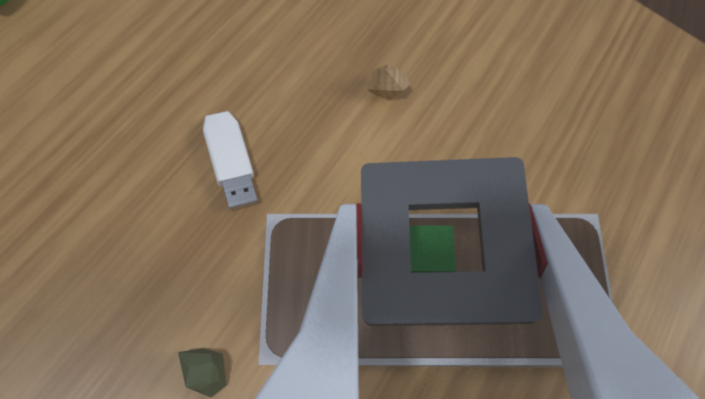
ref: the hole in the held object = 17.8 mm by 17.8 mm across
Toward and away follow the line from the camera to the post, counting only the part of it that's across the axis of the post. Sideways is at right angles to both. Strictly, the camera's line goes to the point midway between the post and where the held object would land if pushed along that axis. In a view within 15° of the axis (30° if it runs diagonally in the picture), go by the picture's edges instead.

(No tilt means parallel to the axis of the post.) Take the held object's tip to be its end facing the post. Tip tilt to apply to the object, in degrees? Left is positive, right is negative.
+5°
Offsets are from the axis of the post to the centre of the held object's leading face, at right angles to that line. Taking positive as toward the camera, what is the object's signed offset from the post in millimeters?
+4.2 mm
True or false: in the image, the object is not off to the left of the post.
True
